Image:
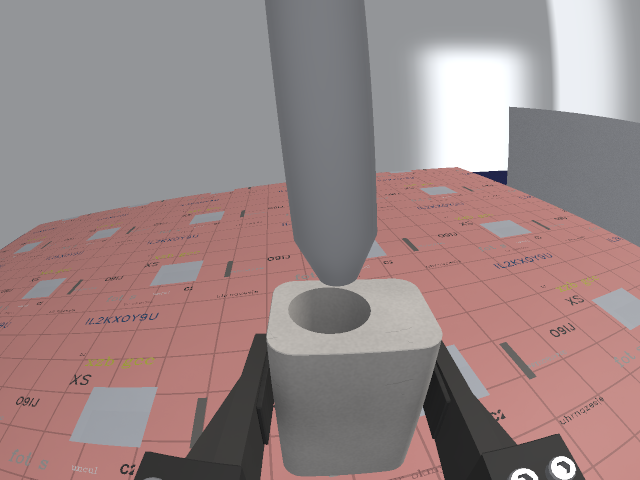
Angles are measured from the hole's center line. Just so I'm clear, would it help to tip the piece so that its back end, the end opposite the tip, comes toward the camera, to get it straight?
No
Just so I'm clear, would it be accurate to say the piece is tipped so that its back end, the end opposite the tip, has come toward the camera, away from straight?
Yes
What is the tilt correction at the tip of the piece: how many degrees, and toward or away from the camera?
5° toward the camera
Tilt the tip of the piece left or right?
Left
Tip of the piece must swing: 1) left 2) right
1
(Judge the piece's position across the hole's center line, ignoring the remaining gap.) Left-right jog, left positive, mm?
1.8 mm
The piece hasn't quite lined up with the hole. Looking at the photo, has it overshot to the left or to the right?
It has overshot to the right.
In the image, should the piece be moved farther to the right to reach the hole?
No
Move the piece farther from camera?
Yes
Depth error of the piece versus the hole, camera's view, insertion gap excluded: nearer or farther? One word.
nearer
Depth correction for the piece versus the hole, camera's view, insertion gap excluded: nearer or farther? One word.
farther
